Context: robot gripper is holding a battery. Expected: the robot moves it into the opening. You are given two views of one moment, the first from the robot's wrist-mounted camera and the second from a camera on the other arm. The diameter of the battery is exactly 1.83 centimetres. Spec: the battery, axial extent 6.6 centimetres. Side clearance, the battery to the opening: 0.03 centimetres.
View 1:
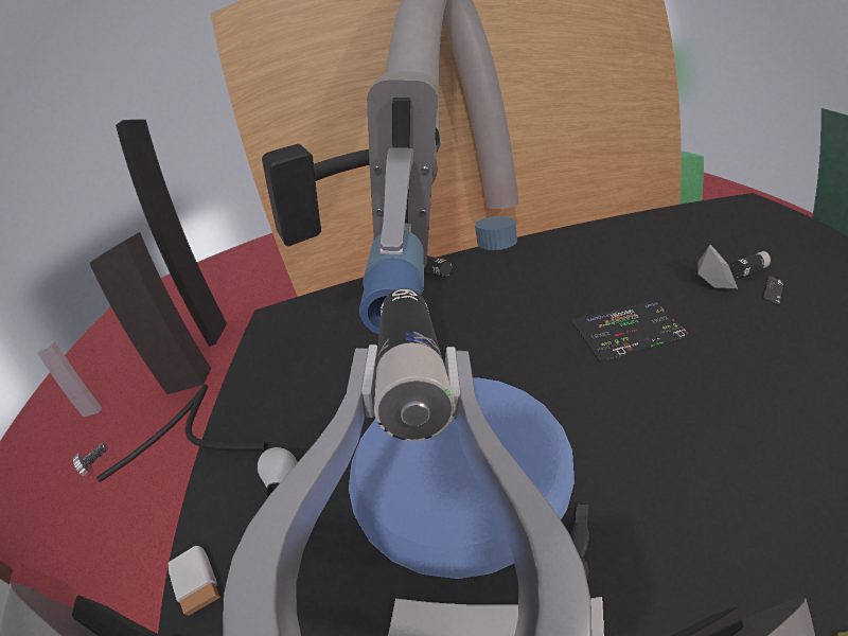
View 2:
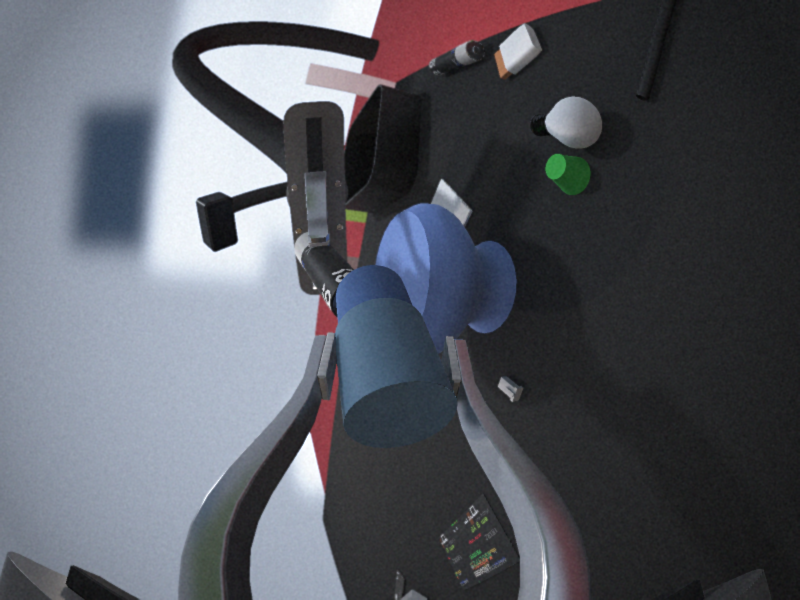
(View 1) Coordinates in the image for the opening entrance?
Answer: (389, 314)

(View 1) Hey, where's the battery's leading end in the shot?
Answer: (404, 310)

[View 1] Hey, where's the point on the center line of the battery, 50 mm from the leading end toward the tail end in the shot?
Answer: (411, 377)

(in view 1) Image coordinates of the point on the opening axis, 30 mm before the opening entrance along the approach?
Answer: (384, 366)

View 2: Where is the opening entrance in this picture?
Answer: (370, 295)

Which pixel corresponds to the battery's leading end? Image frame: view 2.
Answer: (352, 301)

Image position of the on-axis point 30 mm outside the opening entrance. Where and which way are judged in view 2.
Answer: (361, 257)

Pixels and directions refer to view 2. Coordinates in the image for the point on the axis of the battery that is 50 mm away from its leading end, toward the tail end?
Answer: (317, 256)

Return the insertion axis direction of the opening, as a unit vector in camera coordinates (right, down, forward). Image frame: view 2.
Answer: [0.21, 0.57, -0.79]

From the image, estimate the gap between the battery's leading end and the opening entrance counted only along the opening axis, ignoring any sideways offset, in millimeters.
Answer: 6 mm

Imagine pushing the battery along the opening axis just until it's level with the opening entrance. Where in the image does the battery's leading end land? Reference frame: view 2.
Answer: (354, 309)

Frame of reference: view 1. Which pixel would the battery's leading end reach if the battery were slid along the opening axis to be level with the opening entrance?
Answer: (404, 302)

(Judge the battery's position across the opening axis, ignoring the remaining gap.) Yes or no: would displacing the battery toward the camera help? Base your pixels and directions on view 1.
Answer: No

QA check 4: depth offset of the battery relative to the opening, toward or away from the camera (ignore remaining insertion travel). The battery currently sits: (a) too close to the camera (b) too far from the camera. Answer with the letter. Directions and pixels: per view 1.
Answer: a

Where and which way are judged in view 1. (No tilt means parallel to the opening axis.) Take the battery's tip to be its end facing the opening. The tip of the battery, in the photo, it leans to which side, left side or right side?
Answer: left

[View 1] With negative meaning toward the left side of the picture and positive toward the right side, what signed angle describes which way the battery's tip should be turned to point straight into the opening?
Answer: +3°

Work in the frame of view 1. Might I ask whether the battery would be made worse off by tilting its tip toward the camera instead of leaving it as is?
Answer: No

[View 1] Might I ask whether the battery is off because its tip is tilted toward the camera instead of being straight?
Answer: No

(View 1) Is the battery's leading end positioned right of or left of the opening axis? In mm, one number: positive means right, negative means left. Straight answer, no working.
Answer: 6

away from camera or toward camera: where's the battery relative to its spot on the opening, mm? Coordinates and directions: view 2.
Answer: away from camera, 5 mm

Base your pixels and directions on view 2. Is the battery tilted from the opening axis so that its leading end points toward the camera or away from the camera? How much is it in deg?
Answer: Toward, 2°

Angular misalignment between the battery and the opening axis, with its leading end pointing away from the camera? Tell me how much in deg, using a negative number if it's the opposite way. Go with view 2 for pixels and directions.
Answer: -2
